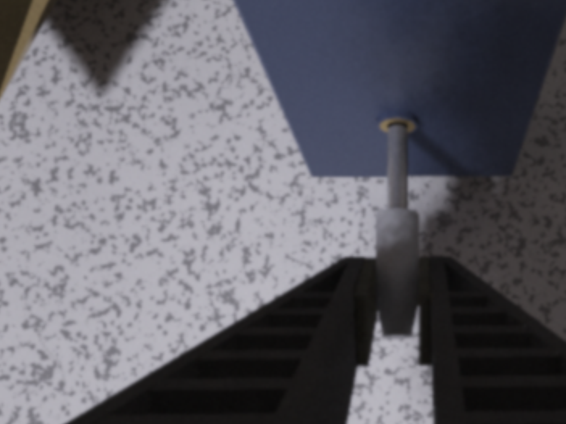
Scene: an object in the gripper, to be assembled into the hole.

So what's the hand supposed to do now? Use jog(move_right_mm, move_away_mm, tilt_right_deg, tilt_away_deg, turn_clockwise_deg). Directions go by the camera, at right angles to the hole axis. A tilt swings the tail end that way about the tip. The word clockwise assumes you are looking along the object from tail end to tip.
jog(0.0, -0.1, 0, 0, 0)

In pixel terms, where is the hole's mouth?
[397, 126]

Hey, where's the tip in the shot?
[397, 127]

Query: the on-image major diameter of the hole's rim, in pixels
21 px

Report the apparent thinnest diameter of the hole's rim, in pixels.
9 px

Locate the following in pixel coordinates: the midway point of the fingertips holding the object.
[398, 286]

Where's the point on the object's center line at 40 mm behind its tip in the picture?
[397, 328]

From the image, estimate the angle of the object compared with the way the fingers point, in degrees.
61°

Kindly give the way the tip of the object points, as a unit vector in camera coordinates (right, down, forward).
[-0.01, -0.98, 0.20]

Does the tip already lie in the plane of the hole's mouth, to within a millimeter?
yes

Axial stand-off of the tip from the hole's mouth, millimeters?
0.2 mm

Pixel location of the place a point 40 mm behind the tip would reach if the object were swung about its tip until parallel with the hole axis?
[397, 328]

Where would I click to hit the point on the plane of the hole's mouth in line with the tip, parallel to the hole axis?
[397, 126]

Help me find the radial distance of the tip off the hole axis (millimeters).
0.1 mm
